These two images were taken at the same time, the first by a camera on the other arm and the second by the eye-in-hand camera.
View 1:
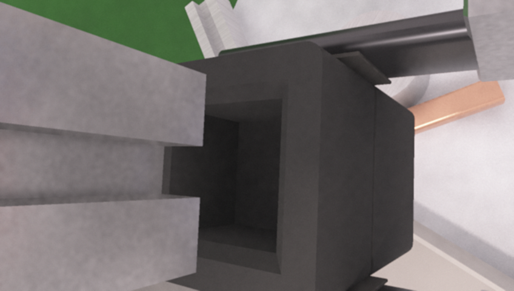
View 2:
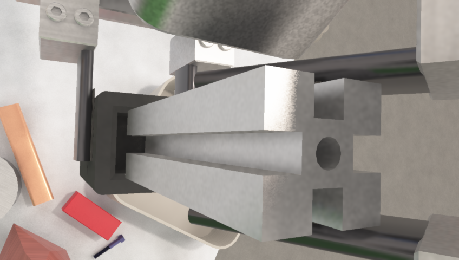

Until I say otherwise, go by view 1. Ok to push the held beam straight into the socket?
Yes. It's lined up and straight, so push it straight in.
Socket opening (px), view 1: (210, 171)
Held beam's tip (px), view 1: (136, 168)
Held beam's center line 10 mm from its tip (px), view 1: (49, 165)
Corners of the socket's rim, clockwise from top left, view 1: (165, 105), (274, 95), (268, 255), (157, 235)
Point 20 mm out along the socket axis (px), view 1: (79, 165)
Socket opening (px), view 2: (148, 143)
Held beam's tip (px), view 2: (159, 144)
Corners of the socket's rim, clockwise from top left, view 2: (118, 111), (177, 115), (175, 173), (116, 174)
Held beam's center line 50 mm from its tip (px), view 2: (241, 149)
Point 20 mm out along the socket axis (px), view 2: (166, 144)
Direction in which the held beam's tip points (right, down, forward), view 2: [-0.48, 0.02, 0.88]
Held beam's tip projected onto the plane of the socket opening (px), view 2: (148, 144)
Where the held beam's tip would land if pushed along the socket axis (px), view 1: (209, 171)
